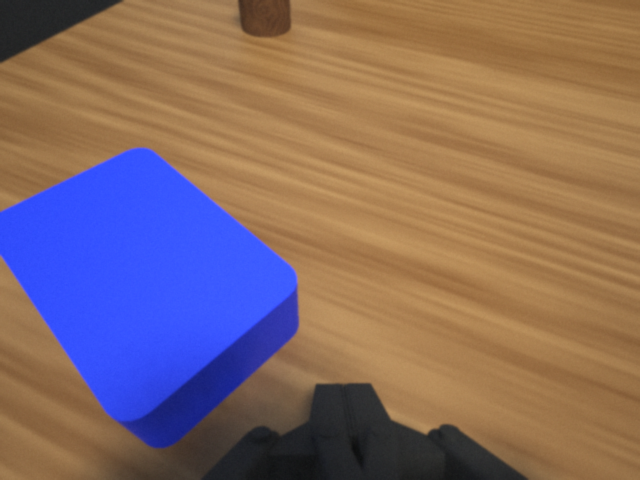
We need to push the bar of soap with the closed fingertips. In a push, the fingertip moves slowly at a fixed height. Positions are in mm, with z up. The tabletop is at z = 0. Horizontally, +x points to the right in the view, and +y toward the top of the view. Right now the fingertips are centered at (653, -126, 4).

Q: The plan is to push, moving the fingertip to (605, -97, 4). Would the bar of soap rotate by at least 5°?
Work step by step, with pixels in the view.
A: The push goes from (343, 402) to (203, 314).
In the view, it goes mostly left.
The center of mass is at (148, 274). Projected to the push's height, it's at (157, 289).
The push's line passes through the center of mass.
Pushing left, through the center of mass, slides it with almost no turn.
Answer: No.
